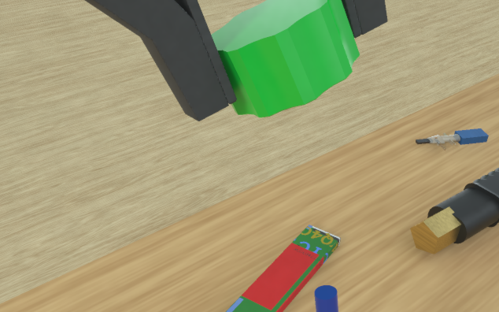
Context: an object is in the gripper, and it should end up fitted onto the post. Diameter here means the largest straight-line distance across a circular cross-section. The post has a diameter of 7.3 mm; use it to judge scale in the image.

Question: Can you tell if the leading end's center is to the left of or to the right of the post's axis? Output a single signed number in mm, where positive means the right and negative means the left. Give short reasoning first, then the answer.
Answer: Leading end at (295, 80), post at (325, 292)
Gap along the axis ≈ 68.6 mm
Pushed straight on, it lands at (316, 292)
Its miss has a component of 9.7 px to the left
Scale that way ≈ 3.15 px/mm
Offset = 9.7 / 3.15 = 3.1 mm
Final answer: -3.1

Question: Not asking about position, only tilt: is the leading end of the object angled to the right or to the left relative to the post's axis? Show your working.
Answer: Leading end at (295, 80)
10 mm back along its center line: (279, 44)
If it were straight, that would be at (291, 40)
The difference has a component of 12.0 px to the left
At about 4.14 px/mm, that's 12.0 / 4.14 = 2.9 mm
Its back end leans asin(2.9 / 10) = 17° that way, so its leading end points to the right
Final answer: right

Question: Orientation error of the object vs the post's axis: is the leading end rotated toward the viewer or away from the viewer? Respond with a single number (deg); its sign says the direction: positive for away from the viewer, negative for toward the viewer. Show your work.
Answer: If it were straight, the object would be seen about 72° from end-on
It's seen about 70° from end-on
Its back end leans 72 - 70 = 2° toward the viewer, so its leading end points away from the viewer
Final answer: 2
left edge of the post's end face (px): (314, 293)
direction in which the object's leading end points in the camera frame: [0.39, 0.74, 0.54]
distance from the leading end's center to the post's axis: 3.1 mm
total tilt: 17 degrees
